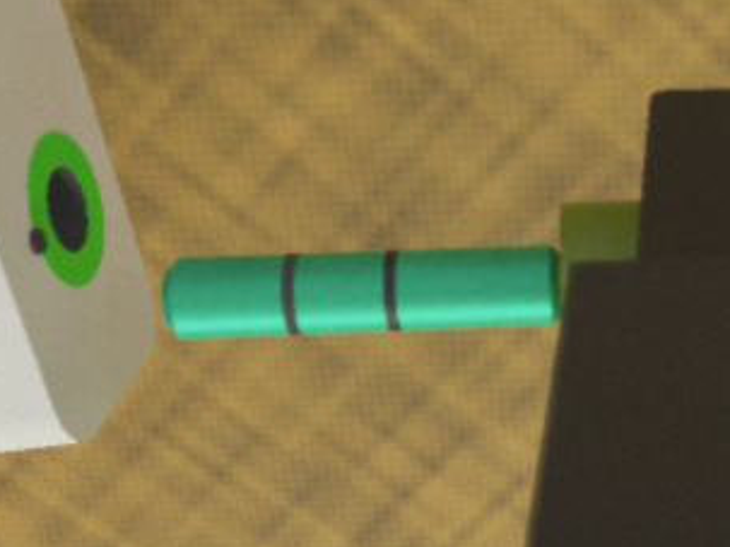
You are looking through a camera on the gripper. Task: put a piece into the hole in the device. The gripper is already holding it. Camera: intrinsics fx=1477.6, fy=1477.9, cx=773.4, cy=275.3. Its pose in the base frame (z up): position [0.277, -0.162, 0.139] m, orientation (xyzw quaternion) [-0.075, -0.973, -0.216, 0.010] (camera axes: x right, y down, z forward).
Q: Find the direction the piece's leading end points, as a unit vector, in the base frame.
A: [0.99, -0.15, 0.06]
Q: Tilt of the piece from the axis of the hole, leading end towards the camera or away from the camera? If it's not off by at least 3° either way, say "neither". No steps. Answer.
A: Towards
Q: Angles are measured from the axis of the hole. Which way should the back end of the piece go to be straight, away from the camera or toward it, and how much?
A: Toward the camera, 5 degrees.
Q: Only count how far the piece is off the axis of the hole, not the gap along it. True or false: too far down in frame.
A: True
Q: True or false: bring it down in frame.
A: False
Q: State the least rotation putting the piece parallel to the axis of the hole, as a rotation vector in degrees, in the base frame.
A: [0, 3, 7]
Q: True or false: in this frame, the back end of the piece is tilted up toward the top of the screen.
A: False
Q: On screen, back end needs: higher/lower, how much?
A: Higher, 5°
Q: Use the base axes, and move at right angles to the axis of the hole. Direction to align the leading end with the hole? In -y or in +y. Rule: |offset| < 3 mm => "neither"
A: -y
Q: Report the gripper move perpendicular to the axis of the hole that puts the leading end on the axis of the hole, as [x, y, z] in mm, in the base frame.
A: [-0.3, -7.0, -3.2]
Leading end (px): (169, 299)
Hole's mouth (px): (67, 209)
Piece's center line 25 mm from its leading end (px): (499, 286)
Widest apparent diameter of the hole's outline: 88 px
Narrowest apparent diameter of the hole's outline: 41 px
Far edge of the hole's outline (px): (87, 208)
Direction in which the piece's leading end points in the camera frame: [-0.99, 0.04, -0.10]
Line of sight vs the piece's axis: 74°
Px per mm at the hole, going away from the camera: 6.1
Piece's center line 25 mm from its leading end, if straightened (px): (493, 260)
